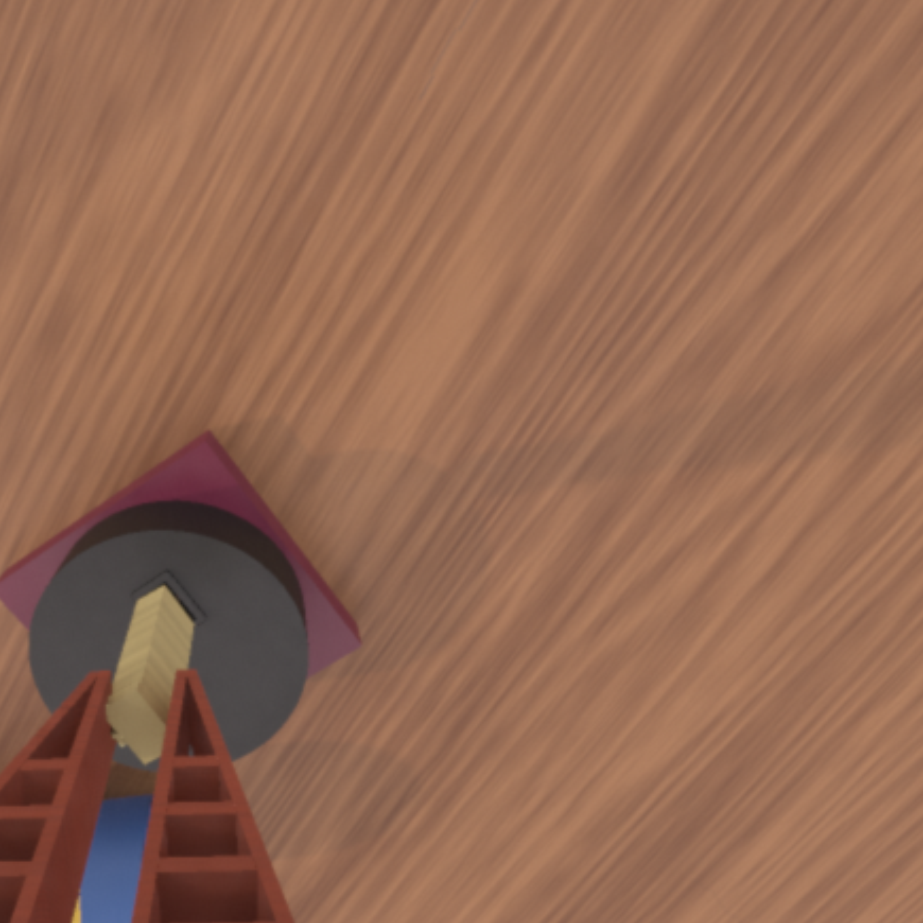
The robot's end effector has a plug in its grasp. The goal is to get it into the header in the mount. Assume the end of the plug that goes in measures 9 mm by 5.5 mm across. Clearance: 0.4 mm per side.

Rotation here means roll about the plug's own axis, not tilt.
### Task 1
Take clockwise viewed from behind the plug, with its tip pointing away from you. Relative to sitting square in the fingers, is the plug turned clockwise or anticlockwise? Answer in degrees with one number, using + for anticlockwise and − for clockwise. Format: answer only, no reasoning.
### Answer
31
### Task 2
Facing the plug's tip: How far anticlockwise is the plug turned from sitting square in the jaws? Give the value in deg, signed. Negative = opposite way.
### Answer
-31
